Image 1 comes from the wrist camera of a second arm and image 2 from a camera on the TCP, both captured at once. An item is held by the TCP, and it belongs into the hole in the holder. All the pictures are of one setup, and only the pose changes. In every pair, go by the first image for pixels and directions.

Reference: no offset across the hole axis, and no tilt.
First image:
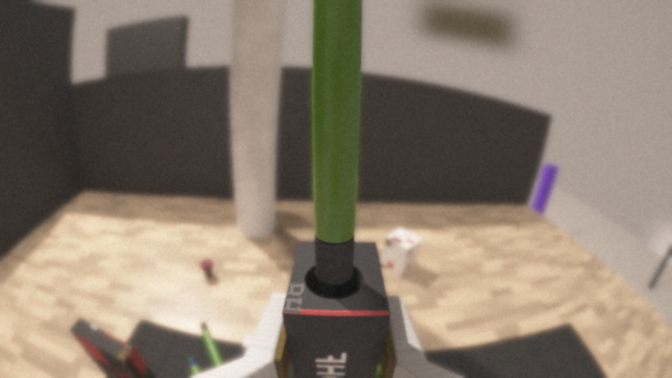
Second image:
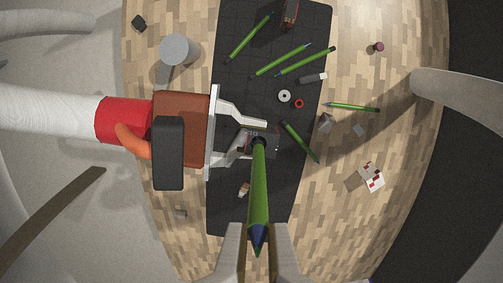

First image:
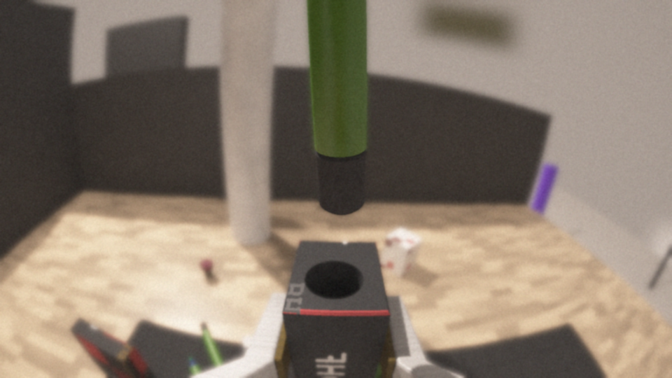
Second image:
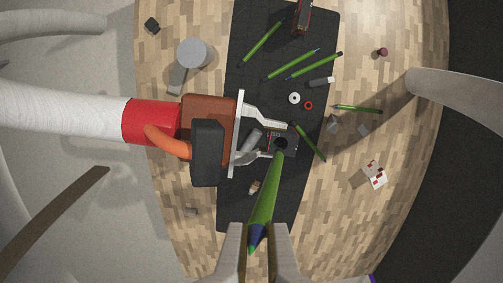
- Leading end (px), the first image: (341, 204)

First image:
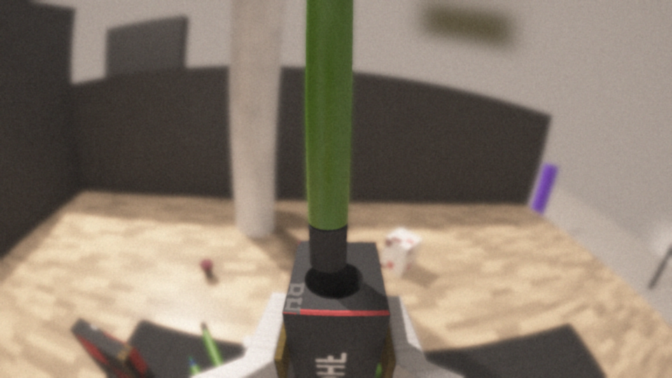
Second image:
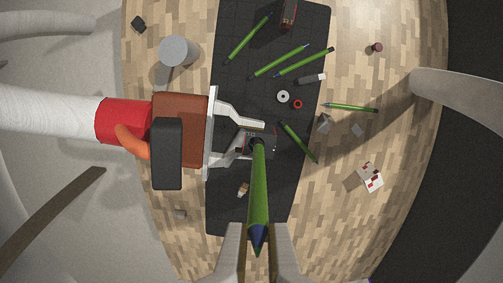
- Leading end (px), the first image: (328, 263)

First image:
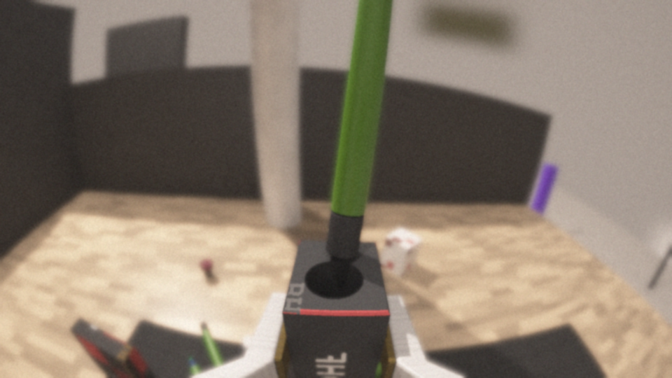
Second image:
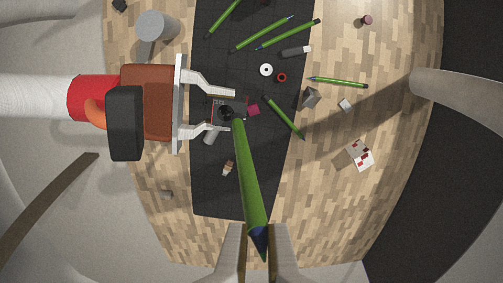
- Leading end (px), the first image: (341, 253)

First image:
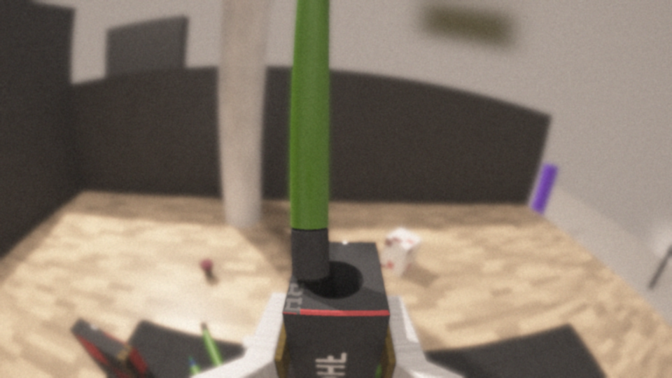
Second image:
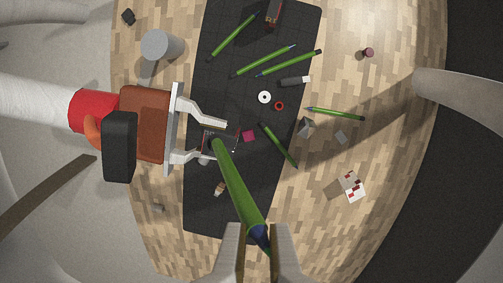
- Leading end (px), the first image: (310, 276)
